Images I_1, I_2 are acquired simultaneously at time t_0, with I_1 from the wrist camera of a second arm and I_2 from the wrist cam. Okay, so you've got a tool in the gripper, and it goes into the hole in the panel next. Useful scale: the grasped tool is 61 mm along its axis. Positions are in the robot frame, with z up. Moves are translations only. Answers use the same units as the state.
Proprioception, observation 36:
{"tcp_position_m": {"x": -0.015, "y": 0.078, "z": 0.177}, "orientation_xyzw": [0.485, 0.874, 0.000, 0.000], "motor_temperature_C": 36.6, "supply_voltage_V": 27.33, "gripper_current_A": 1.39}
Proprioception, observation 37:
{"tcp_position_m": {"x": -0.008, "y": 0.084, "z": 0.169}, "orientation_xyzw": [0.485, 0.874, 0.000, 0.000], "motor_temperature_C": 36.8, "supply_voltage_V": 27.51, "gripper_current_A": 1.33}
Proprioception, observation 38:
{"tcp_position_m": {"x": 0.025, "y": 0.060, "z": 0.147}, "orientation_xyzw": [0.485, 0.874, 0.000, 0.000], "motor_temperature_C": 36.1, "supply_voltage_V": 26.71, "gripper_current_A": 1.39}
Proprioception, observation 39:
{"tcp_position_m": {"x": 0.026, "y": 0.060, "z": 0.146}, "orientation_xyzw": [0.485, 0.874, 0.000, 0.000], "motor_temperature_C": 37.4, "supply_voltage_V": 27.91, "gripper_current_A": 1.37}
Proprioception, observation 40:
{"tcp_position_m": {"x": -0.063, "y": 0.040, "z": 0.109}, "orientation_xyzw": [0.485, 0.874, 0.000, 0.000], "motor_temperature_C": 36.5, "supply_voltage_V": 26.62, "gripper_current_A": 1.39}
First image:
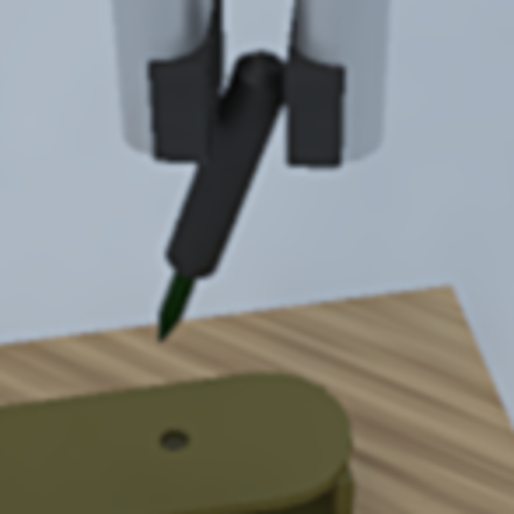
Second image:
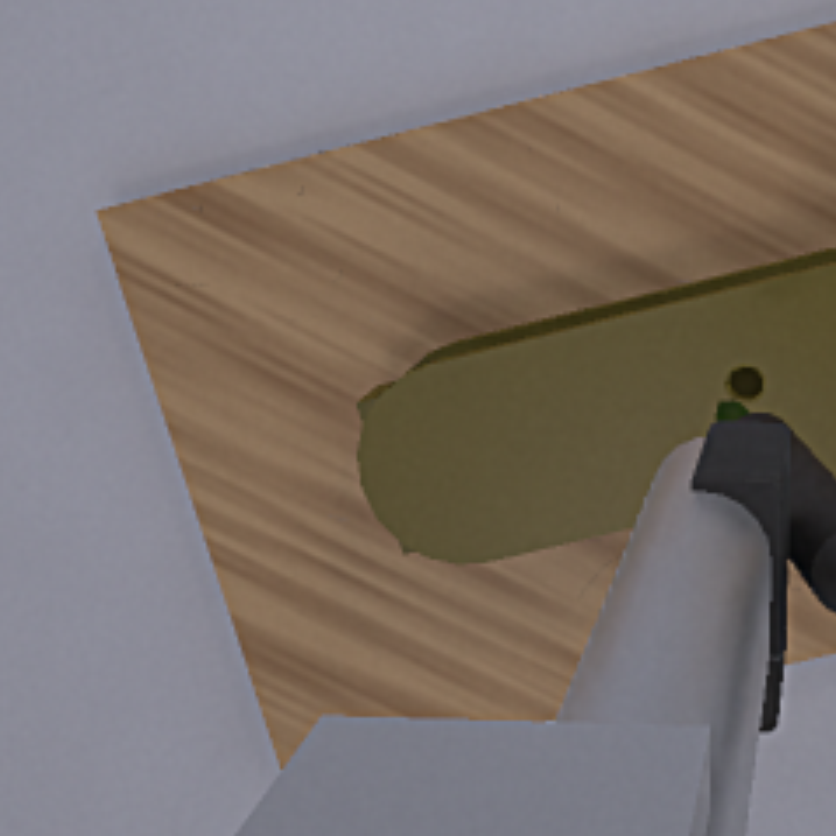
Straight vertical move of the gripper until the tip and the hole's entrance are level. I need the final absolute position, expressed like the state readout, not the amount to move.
{"x": -0.063, "y": 0.040, "z": 0.088}
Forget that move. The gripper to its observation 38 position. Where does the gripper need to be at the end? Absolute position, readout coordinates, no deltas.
{"x": 0.025, "y": 0.060, "z": 0.147}
